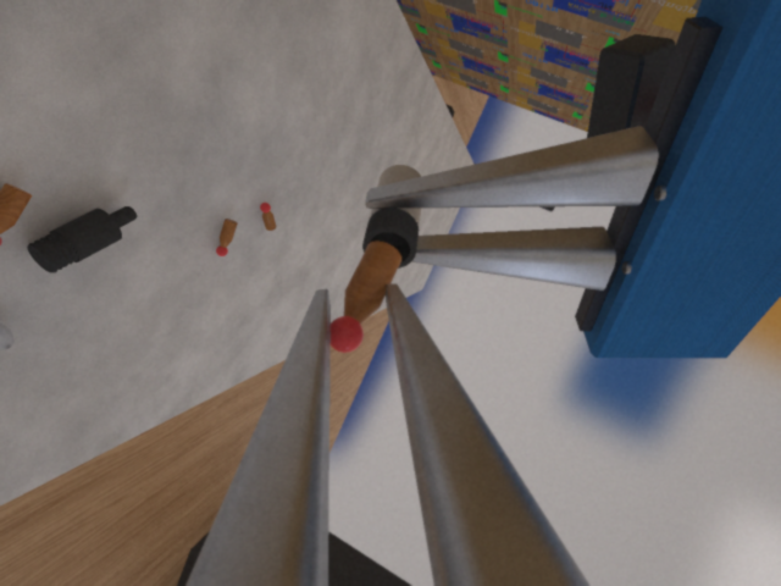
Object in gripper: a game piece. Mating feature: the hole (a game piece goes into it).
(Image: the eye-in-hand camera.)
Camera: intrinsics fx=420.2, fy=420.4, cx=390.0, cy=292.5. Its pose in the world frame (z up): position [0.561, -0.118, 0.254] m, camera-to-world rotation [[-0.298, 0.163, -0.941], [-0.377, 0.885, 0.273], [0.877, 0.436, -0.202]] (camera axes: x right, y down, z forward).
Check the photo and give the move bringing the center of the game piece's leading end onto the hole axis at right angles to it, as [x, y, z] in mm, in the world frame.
[-5.4, 7.7, 1.3]
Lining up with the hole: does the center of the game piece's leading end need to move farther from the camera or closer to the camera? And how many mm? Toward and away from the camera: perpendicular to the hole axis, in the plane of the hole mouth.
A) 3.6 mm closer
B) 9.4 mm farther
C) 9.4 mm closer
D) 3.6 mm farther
B
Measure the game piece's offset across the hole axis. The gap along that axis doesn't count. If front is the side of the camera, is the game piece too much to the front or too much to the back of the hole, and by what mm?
Too much to the front, 9.4 mm.
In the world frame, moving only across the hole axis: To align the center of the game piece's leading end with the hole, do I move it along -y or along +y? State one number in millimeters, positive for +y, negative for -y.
7.7
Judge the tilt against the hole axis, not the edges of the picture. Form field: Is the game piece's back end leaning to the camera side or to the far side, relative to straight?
The back end leans 17° to the far side.
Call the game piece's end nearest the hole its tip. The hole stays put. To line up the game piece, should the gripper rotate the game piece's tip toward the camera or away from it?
Rotate the tip 17° away from the camera.
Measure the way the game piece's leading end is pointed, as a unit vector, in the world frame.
[-0.65, -0.75, -0.12]
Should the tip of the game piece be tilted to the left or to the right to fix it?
The tip should be tilted to the left.
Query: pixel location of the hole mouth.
(389, 249)
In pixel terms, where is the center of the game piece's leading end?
(385, 252)
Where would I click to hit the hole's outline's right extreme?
(409, 253)
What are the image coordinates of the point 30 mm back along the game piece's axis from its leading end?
(347, 329)
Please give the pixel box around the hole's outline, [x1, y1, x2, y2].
[368, 232, 410, 264]
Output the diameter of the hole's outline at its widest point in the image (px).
42 px
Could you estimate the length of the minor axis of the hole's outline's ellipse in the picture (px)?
32 px
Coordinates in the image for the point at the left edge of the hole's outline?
(368, 245)
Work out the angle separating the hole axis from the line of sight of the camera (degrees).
41°
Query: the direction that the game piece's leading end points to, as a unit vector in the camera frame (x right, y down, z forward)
[0.37, -0.82, 0.43]
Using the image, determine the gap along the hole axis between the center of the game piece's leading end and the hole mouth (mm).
12.8 mm
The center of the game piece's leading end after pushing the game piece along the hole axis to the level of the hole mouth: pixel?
(389, 228)
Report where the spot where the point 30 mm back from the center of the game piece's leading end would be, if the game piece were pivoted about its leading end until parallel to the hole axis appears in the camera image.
(371, 320)
